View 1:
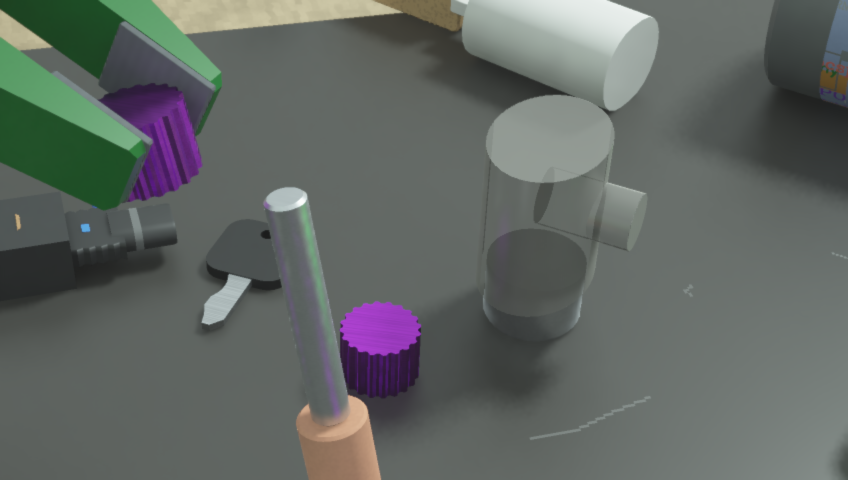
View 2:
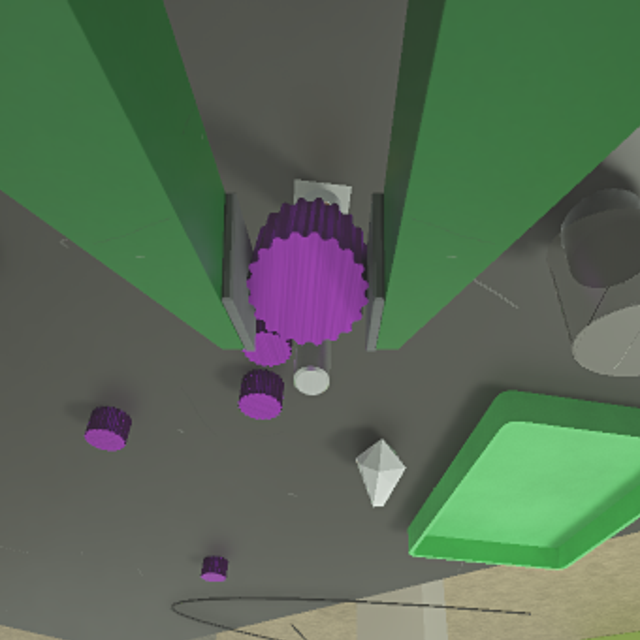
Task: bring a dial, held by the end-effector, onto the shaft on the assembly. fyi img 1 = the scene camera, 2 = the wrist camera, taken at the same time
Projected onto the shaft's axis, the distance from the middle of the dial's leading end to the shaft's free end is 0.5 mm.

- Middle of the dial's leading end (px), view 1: [151, 174]
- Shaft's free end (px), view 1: [284, 196]
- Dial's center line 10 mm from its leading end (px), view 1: [135, 126]
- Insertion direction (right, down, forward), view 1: [0.13, 0.84, 0.53]
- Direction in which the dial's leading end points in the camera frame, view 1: [0.16, 0.83, 0.53]
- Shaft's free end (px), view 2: [311, 382]
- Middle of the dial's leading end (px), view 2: [311, 254]
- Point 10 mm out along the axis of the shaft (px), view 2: [309, 414]
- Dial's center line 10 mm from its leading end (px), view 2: [308, 281]
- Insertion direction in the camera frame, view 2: [0.00, -0.72, 0.70]
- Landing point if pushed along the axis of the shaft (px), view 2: [311, 252]
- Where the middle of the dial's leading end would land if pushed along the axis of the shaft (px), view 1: [152, 176]

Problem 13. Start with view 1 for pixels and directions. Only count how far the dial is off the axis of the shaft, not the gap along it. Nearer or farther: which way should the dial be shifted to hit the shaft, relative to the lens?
Nearer

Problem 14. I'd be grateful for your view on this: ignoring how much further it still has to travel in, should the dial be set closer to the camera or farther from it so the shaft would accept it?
closer

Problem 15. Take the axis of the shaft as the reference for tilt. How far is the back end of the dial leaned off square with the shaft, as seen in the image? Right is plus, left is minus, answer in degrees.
-2°

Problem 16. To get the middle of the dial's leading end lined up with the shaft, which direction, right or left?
Right

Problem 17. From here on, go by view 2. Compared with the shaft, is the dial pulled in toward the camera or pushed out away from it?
Pulled in
